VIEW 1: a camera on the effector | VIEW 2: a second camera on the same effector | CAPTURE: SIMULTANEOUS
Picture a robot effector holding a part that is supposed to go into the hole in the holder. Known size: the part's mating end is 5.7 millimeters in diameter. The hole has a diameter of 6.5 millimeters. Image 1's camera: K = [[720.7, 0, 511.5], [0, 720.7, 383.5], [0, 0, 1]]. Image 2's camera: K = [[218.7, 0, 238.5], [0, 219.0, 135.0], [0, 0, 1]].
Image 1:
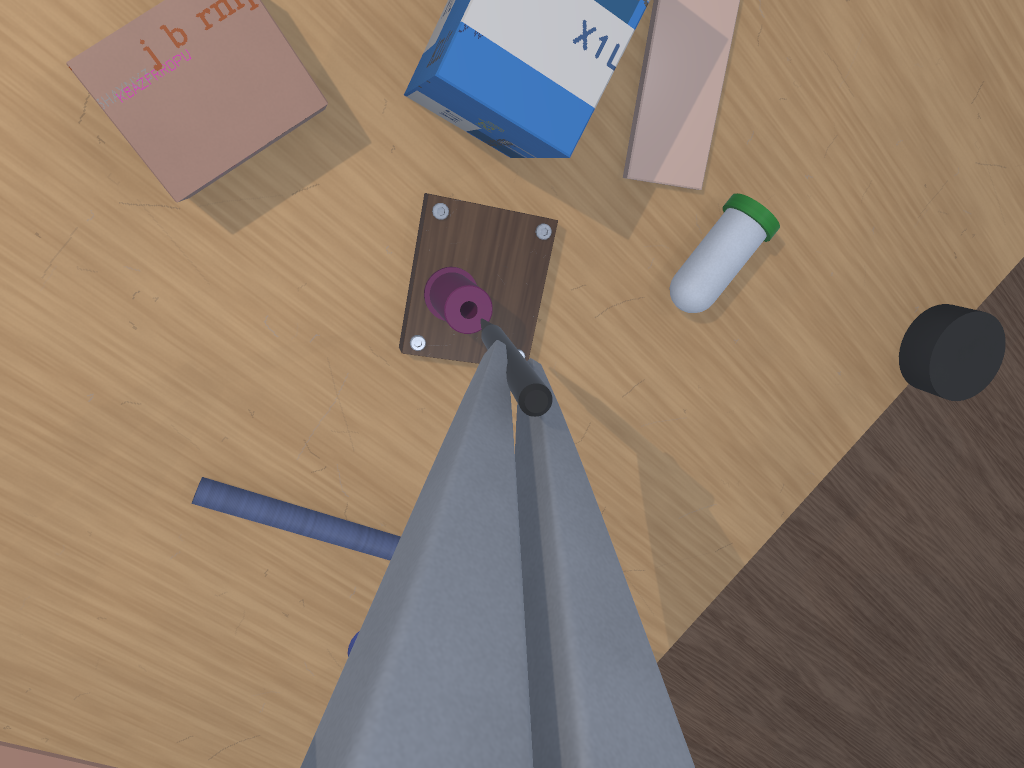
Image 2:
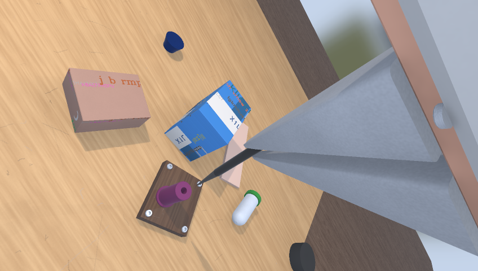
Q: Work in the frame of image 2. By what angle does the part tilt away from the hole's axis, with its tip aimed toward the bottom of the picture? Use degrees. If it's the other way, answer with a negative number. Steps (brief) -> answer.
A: Tip at (197, 184)
50 mm back along its center line: (230, 164)
If it were straight, that would be at (237, 171)
The difference has a component of 8.9 px toward the top of the picture
At about 1.37 px/mm, that's 8.9 / 1.37 = 6.5 mm
Its rear end leans asin(6.5 / 50) = 7° that way, so its tip points toward the bottom of the picture
=> 7
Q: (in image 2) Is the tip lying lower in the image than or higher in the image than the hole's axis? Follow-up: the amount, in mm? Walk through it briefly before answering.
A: Tip at (197, 184), hole at (183, 190)
Gap along the axis ≈ 21.7 mm
Pushed straight in, it lands at (183, 189)
Its miss has a component of 1.0 px toward the top of the picture
Scale that way ≈ 1.07 px/mm
Offset = 1.0 / 1.07 = 0.9 mm
=> 0.9 mm higher
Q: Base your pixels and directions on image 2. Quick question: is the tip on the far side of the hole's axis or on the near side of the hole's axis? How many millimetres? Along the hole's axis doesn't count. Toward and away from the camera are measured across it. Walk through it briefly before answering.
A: Image 2: tip at (197, 184), hole at (183, 190)
Image 1: tip at (481, 320), hole at (468, 310)
Let g be the gap along the axis, d the offset away from image 2's camera, and s the offset downward in image 2
s ≈ -1.0 mm
In image 2 it looks 12.2 mm out along the axis: 0.56 g + 0.83 d = 12.2
In image 1 it looks -0.4 mm across the axis (down is positive): -0.96 d + 0.28 s = -0.4
Solving: g = 21.6 mm, d = 0.1 mm
=> 0.1 mm to the far side
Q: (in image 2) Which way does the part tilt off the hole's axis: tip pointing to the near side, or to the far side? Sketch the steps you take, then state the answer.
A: If it were straight, the part would be seen about 37° from end-on
It's seen about 33° from end-on
Its rear end leans 37 - 33 = 4° to the near side, so its tip points to the far side
=> Far side
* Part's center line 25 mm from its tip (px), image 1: (489, 331)
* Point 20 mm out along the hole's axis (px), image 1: (481, 321)
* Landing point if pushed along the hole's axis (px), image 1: (467, 307)
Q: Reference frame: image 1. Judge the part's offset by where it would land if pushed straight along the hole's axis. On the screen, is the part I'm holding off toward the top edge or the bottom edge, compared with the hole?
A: top
